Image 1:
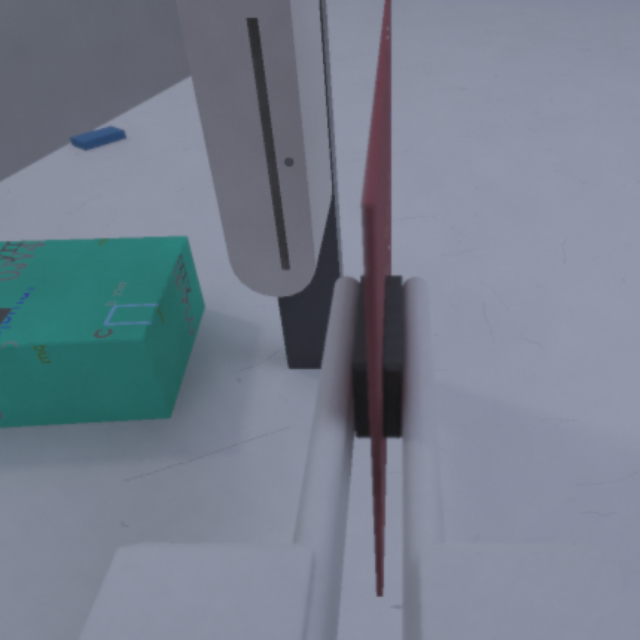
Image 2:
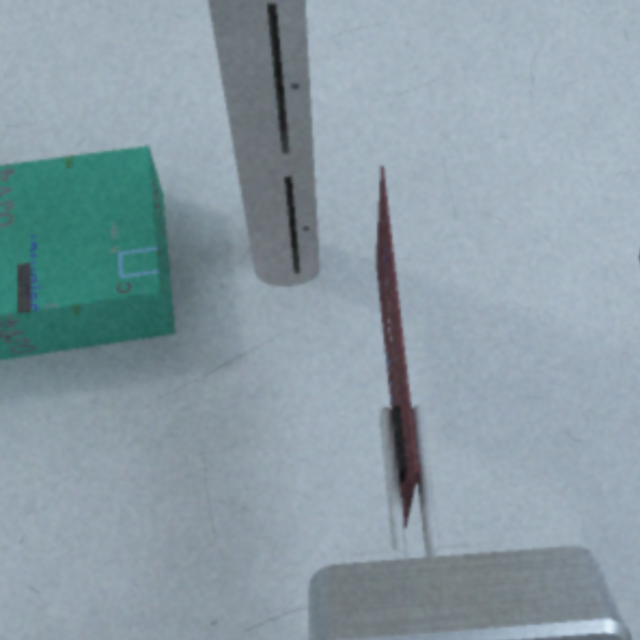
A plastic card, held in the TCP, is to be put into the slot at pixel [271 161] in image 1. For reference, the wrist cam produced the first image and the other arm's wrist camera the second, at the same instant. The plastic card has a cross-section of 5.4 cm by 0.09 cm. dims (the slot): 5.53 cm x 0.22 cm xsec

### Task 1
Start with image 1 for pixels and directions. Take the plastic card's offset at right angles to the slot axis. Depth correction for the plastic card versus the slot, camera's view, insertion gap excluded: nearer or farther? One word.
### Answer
farther

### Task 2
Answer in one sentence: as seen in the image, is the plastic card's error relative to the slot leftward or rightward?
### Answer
Its error is rightward.

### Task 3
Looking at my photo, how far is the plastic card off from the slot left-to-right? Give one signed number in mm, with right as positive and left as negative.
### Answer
+23 mm
